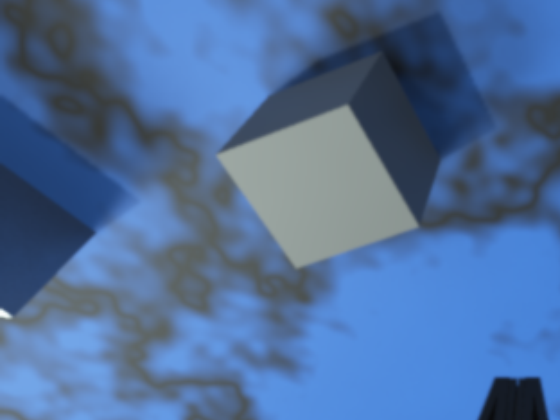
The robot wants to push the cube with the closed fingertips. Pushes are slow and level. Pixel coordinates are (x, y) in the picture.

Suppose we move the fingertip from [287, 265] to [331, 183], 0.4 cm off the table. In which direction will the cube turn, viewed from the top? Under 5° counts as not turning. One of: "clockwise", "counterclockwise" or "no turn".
counterclockwise
